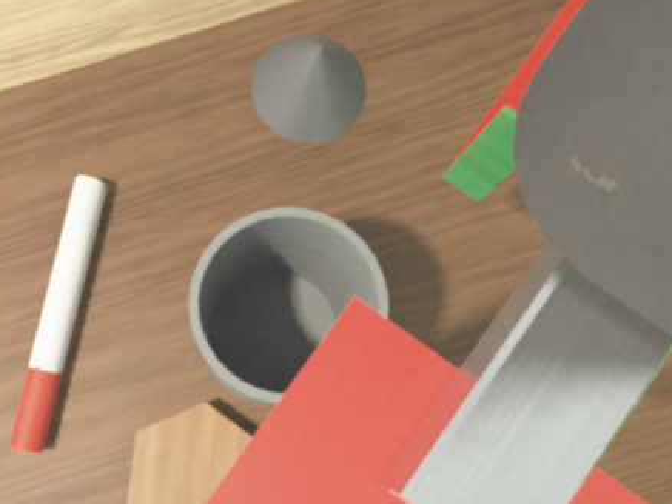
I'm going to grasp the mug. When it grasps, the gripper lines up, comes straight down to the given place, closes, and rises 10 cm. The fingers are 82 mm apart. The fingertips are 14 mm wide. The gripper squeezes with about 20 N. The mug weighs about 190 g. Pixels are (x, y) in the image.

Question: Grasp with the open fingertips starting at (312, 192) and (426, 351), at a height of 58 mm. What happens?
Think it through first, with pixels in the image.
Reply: Way in: clear.
The fingers overlap it by 26 mm from their tips.
They meet a corner or a slope.
That's too steep for friction to hold.
Answer: It slips out as the fingers close.
